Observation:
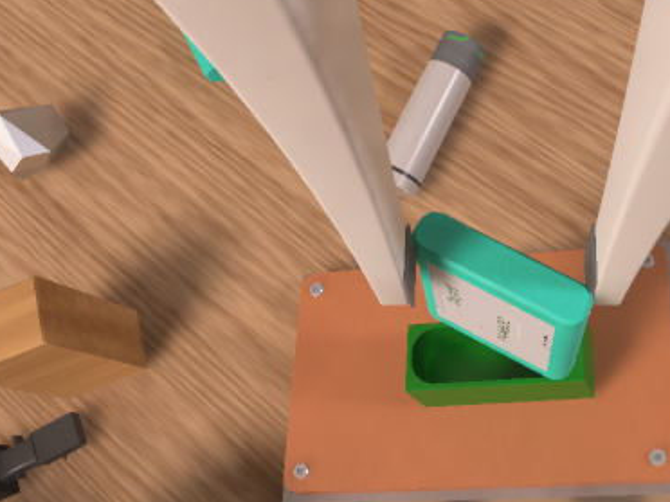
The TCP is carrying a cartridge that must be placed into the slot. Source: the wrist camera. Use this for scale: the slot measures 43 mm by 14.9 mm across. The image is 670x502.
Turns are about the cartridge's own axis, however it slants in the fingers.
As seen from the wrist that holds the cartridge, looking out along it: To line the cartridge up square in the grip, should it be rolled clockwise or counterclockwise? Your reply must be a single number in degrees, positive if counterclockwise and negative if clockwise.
+28.5
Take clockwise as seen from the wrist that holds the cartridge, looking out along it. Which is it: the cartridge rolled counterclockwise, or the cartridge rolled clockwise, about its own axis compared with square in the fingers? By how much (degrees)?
28.5° clockwise
